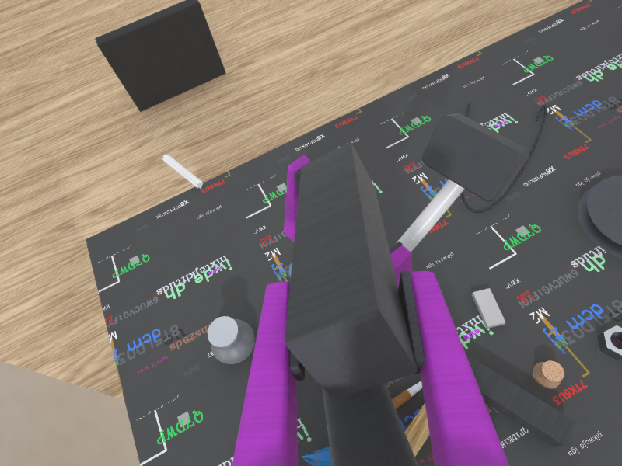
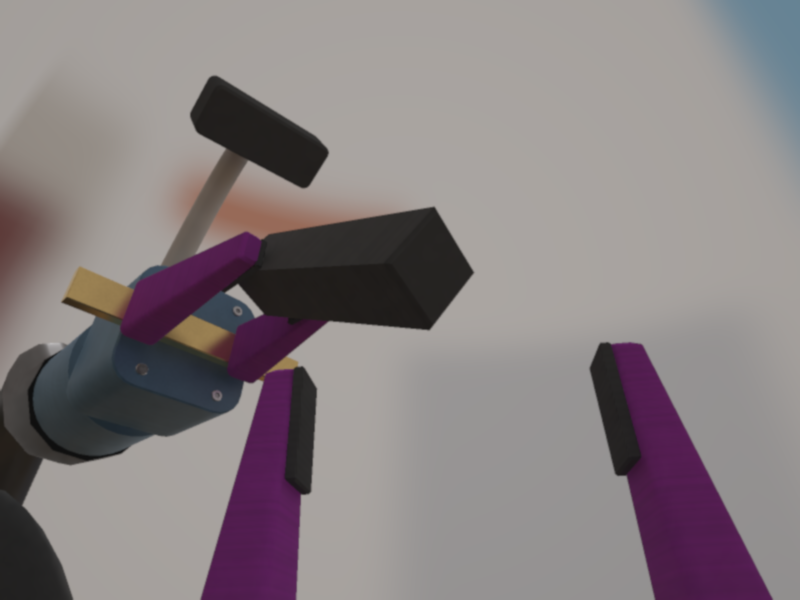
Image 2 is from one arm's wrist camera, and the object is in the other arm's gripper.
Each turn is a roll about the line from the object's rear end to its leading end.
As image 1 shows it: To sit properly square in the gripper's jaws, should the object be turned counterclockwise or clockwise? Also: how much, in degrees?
Clockwise, 22 degrees
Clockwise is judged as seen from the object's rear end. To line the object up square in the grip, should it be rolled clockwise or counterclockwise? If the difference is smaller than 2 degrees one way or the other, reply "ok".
Clockwise
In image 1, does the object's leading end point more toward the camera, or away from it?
Away
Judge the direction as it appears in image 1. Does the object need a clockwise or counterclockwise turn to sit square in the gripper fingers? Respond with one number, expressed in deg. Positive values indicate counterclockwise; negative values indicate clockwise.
-22
